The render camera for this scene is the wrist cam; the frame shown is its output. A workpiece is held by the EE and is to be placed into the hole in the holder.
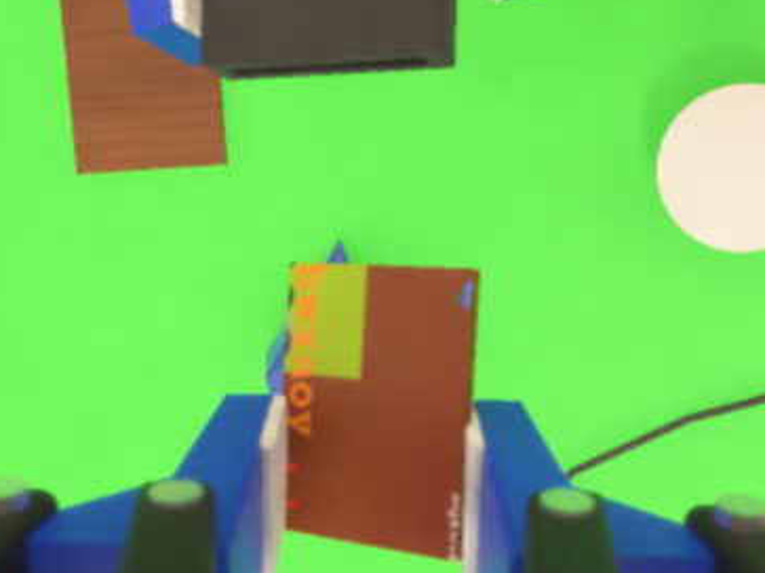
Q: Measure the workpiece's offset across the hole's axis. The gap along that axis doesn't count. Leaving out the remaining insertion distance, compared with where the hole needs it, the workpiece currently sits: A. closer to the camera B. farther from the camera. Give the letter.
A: A
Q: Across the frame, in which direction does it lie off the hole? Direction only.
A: right
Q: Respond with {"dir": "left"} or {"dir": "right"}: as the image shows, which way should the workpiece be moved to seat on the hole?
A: {"dir": "left"}
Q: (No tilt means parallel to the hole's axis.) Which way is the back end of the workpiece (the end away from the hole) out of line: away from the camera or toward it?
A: Away from the camera
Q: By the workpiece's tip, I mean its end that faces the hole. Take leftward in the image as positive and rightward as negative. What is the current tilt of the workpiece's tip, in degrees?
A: -2°
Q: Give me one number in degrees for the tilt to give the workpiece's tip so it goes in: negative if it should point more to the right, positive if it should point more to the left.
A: +2°
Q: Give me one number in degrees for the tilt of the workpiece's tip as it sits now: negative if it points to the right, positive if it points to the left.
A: -2°
